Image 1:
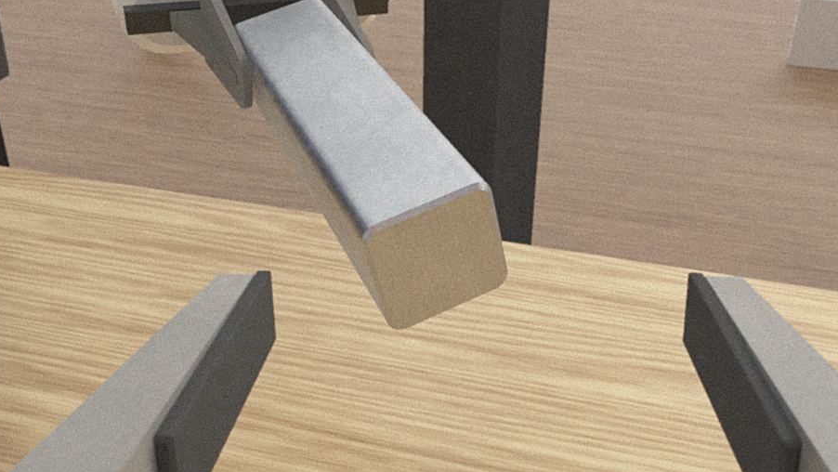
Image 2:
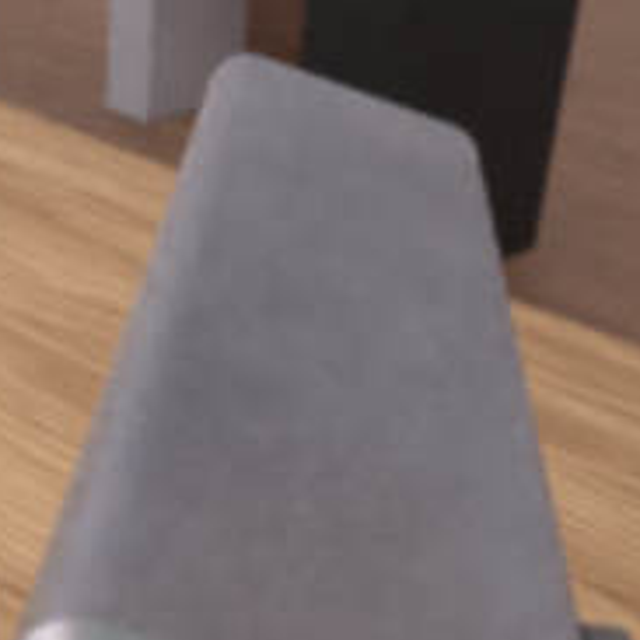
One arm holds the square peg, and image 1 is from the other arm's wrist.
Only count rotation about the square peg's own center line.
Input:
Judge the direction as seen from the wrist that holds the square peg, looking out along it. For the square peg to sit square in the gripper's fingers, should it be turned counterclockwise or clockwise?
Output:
Counterclockwise

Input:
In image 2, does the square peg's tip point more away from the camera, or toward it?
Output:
Away

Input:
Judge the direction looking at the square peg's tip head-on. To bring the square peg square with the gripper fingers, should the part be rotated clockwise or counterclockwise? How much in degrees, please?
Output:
Clockwise, 15.4°

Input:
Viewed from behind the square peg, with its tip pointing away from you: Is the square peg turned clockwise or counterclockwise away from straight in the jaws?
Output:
Clockwise
